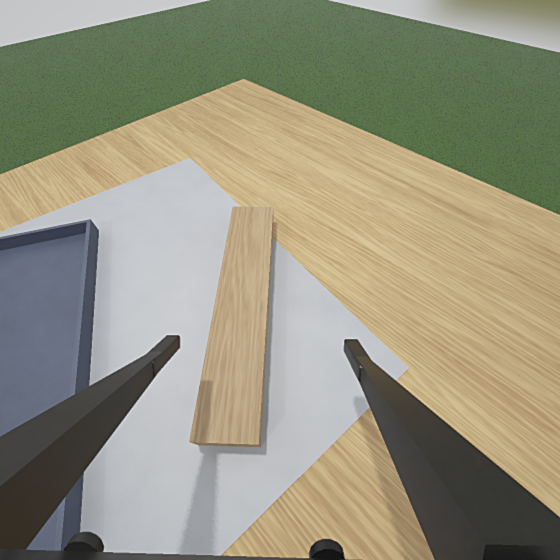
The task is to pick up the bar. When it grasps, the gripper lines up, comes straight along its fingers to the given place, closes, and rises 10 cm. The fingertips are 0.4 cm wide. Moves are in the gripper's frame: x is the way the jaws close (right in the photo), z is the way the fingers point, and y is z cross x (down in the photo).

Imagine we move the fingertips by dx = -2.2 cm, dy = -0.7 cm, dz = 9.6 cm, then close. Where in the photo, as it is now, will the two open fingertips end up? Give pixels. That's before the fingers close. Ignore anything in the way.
[195, 289] and [294, 291]

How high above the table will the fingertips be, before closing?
1.8 cm

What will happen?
It's held firmly, and lifts cleanly.

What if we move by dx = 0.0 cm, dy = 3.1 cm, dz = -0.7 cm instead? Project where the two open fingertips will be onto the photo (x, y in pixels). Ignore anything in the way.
[178, 403] and [342, 407]

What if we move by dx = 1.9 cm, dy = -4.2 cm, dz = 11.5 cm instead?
[246, 247] and [340, 248]

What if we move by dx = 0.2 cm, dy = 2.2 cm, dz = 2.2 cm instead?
[198, 361] and [336, 364]

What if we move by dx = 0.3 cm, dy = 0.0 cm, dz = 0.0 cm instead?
[185, 341] and [348, 345]
